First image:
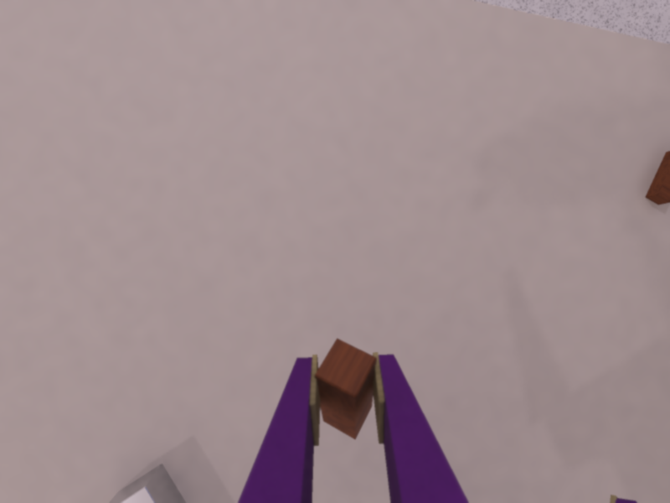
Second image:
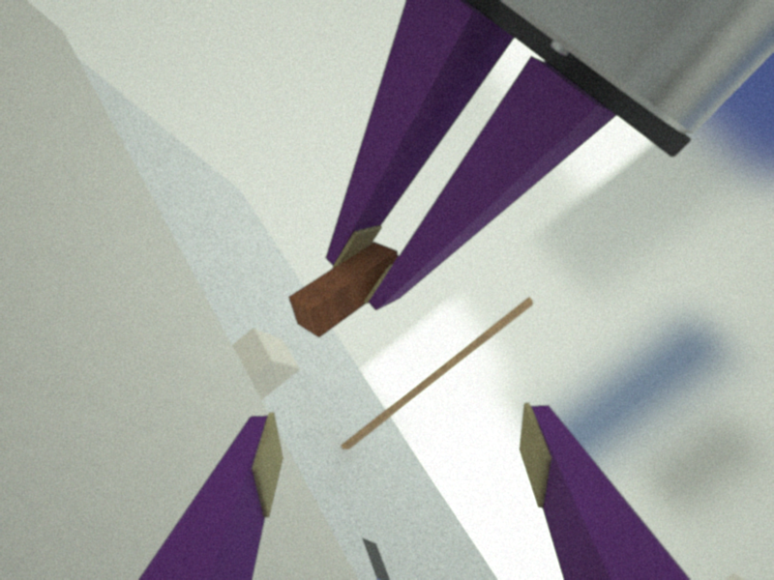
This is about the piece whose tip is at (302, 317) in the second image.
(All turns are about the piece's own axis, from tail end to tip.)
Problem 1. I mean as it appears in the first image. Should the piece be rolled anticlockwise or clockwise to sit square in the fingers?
anticlockwise
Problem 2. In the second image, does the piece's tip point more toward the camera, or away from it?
toward
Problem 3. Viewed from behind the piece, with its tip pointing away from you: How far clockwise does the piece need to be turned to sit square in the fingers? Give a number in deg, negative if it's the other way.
-31
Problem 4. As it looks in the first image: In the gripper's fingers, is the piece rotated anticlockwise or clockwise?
clockwise
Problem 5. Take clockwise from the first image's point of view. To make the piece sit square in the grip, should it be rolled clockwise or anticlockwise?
anticlockwise
